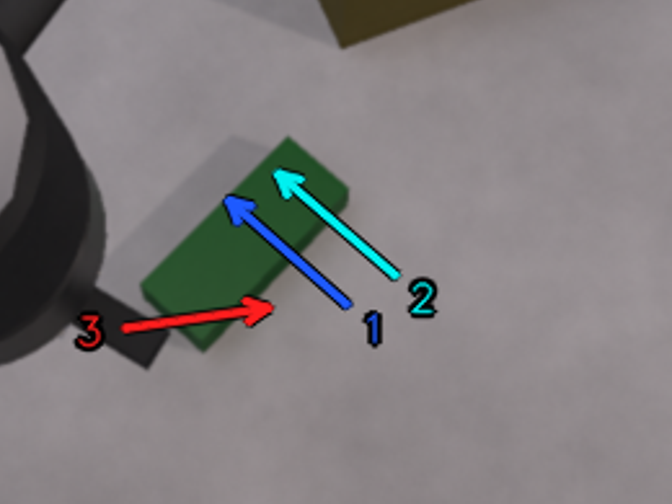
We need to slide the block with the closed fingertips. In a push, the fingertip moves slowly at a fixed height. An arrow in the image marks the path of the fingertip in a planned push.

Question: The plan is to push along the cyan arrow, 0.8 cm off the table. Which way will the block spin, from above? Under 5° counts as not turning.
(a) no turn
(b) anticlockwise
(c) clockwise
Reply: b
